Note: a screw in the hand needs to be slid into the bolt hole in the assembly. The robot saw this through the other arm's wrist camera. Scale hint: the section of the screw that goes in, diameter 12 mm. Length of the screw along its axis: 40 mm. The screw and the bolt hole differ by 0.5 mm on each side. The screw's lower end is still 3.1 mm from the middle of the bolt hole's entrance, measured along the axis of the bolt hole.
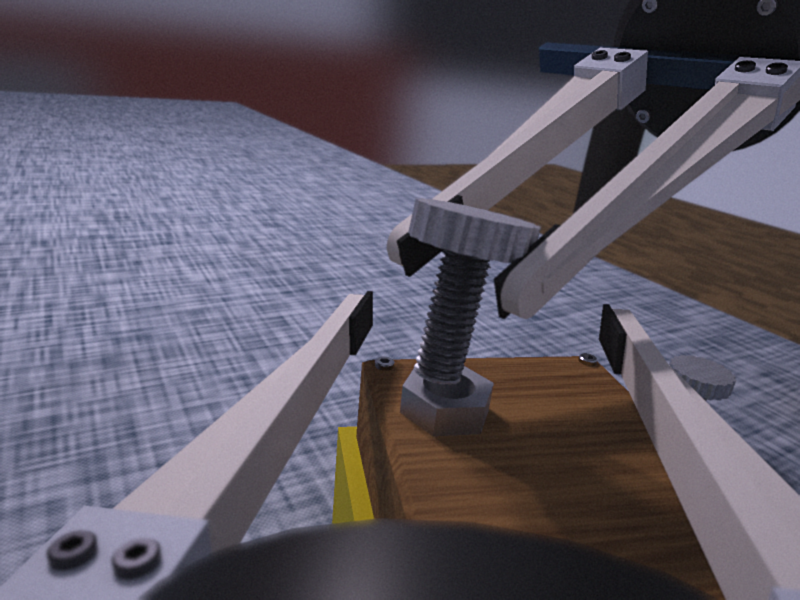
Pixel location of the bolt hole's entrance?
(449, 384)
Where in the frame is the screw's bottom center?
(437, 375)
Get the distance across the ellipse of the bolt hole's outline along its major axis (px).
53
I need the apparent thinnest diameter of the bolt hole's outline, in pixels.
27
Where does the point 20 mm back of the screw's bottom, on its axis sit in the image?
(456, 296)
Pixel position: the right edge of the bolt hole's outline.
(475, 388)
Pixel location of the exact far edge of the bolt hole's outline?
(450, 371)
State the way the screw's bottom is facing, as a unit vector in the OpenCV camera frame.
[-0.21, 0.95, 0.24]
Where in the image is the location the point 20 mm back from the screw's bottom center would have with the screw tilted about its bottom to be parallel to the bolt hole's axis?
(447, 299)
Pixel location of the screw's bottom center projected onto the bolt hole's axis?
(450, 373)
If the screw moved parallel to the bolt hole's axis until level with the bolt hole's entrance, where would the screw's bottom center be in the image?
(435, 385)
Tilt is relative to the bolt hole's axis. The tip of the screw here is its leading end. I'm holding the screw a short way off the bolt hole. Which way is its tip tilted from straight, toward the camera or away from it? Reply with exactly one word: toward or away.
toward
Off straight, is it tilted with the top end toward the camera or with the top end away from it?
Top away
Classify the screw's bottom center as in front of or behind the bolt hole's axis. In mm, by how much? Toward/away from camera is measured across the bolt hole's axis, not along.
2 mm in front
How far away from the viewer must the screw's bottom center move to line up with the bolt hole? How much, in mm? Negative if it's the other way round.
+2
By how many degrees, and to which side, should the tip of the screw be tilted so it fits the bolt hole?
6° to the right
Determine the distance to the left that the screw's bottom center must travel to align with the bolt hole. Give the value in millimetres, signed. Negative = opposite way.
-3
